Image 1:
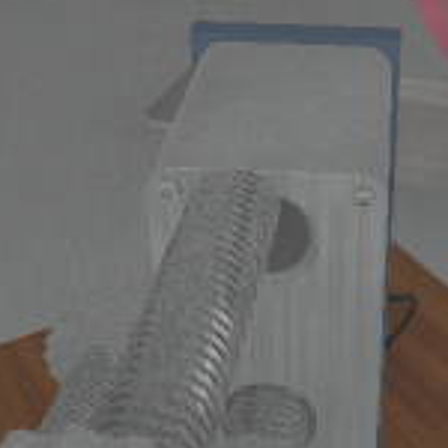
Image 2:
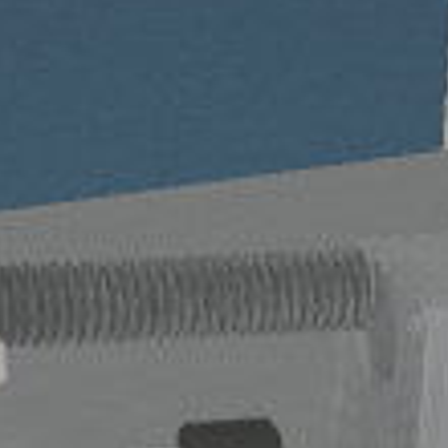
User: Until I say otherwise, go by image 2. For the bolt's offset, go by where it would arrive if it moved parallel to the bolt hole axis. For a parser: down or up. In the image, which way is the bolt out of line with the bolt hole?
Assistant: up
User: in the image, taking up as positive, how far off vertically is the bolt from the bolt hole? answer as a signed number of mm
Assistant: +11.7 mm
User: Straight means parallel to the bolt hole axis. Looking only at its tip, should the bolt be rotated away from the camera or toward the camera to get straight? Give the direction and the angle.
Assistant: Away from the camera, 2°
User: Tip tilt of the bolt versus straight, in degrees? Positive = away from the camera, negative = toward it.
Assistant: -2°
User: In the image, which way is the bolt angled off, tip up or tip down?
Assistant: Tip down
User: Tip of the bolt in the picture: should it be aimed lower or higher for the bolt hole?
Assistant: higher
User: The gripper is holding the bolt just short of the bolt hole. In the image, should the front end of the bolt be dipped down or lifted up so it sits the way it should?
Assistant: up
